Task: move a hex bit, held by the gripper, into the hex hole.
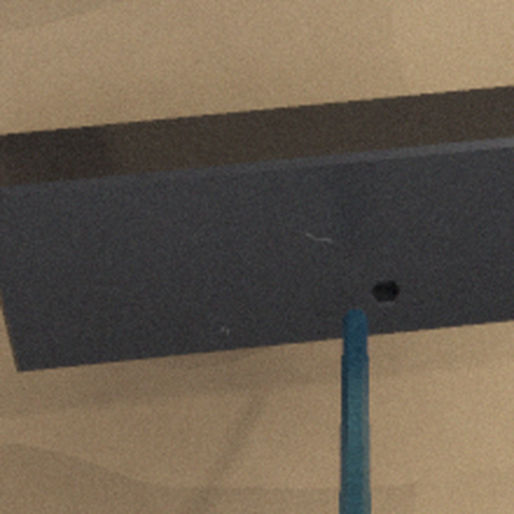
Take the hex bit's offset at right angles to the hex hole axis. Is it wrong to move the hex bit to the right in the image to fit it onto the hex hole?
No
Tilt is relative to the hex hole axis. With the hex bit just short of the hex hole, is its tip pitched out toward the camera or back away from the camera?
Back away from the camera
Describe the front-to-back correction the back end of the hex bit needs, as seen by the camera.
Leaning away from the camera
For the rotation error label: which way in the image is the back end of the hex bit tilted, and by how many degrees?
Left, 4°
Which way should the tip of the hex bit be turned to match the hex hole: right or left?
Left
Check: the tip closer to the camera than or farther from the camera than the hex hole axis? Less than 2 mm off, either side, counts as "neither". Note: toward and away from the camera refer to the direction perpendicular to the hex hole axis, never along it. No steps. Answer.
Closer
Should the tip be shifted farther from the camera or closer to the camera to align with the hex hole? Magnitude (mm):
Farther, 3.2 mm
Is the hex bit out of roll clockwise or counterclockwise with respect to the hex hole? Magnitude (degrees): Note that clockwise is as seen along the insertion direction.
Hard to tell from this view: somewhere between 13° clockwise and 16° counterclockwise. I'd look again from closer, or from another side.
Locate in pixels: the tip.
(355, 317)
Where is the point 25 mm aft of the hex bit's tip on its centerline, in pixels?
(355, 466)
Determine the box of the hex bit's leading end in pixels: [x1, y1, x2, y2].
[343, 308, 367, 327]
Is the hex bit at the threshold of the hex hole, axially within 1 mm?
No
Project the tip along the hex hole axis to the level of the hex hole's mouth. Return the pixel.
(351, 279)
